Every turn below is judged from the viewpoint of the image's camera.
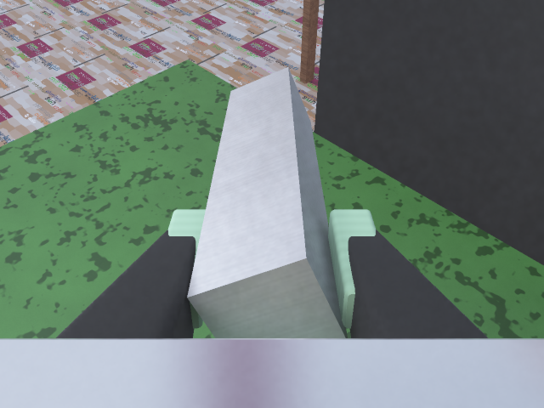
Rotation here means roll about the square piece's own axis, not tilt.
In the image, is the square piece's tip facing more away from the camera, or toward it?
away
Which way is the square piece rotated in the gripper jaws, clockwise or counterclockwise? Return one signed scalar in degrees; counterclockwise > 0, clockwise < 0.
23.1
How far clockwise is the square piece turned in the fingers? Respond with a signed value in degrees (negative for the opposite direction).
-23.1
